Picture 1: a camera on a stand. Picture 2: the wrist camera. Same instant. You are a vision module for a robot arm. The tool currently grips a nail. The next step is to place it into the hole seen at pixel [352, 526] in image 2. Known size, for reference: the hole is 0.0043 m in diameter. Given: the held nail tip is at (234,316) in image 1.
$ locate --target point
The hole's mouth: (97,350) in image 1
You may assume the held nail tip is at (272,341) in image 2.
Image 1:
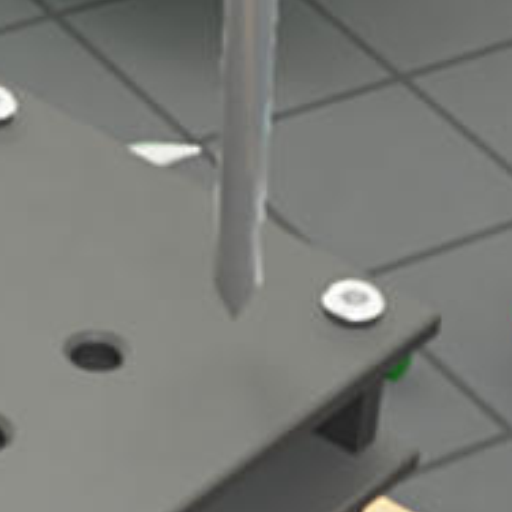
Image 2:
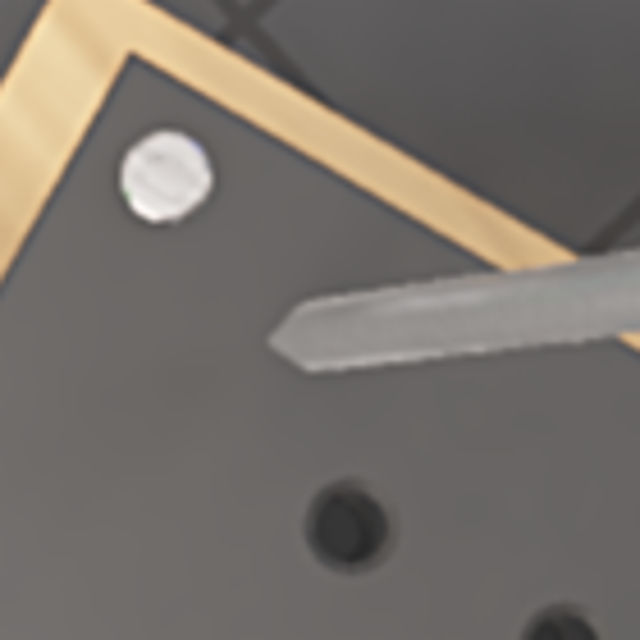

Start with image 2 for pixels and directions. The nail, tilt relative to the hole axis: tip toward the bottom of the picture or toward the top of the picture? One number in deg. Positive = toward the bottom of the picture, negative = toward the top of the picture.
-1

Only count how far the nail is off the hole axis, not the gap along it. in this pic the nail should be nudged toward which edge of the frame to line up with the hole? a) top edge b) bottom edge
b

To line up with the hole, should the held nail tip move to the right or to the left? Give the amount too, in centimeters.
right, 0.48 cm
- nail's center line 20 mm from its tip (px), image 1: (241,181)
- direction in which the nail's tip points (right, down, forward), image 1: [-0.08, 0.57, 0.82]
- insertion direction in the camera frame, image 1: [-0.13, 0.82, 0.56]
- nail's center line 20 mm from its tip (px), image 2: (432,319)
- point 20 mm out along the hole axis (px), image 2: (387,518)
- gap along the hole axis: 0.21 cm
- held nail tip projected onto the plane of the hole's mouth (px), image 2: (270,344)
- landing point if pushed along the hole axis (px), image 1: (232,336)

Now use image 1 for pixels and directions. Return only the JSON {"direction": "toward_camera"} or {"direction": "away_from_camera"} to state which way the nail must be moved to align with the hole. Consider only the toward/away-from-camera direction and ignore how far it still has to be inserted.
{"direction": "toward_camera"}

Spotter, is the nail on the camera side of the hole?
No
